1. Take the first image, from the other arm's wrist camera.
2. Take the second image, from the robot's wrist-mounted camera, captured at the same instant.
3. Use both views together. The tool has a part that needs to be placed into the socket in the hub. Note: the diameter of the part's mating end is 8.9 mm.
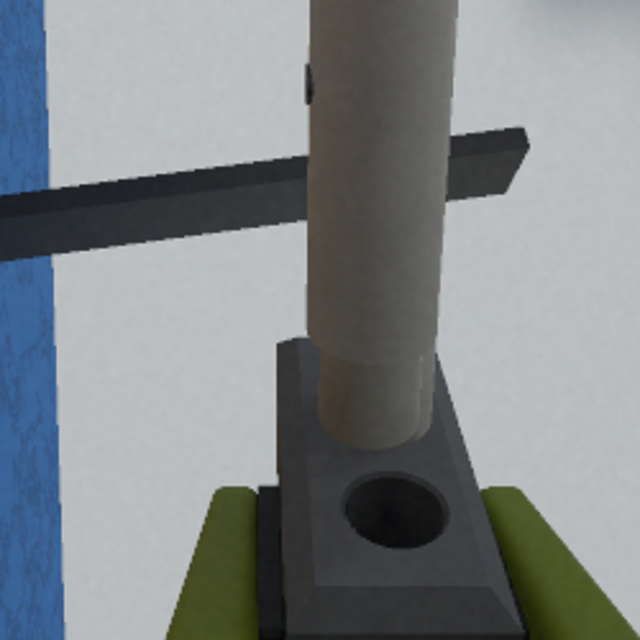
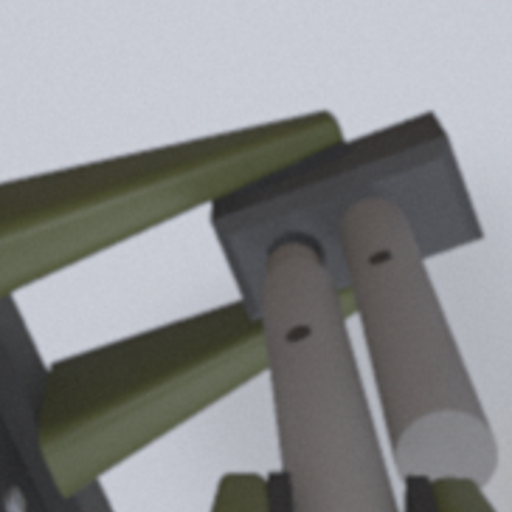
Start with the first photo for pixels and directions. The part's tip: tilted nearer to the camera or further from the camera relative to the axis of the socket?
Nearer
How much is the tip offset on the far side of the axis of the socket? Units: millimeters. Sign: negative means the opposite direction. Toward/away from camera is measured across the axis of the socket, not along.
-0.5
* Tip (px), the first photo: (368, 419)
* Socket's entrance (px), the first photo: (395, 507)
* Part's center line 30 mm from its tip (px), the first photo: (378, 100)
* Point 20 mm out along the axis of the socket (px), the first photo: (405, 319)
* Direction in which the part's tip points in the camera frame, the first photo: [0.00, 0.96, 0.27]
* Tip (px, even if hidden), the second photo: (292, 269)
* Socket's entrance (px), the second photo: (295, 258)
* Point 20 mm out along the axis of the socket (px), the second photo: (303, 315)
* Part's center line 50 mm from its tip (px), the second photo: (331, 457)
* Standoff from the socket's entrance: 9.7 mm
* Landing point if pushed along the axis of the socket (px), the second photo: (289, 243)
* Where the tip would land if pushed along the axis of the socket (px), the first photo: (364, 507)
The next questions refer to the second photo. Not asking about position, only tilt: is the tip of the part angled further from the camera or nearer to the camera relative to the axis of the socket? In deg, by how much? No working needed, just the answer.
Further, 1 degree
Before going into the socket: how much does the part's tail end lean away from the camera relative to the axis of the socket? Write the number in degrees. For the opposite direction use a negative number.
-1
